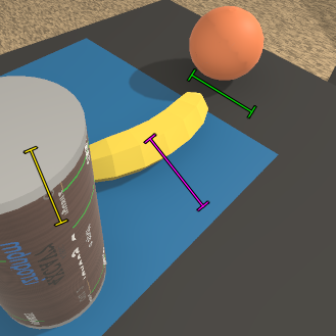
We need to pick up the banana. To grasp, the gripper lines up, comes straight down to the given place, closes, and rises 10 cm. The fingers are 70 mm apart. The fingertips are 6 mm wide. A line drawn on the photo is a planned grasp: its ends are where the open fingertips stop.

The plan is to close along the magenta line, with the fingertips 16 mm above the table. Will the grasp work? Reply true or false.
false
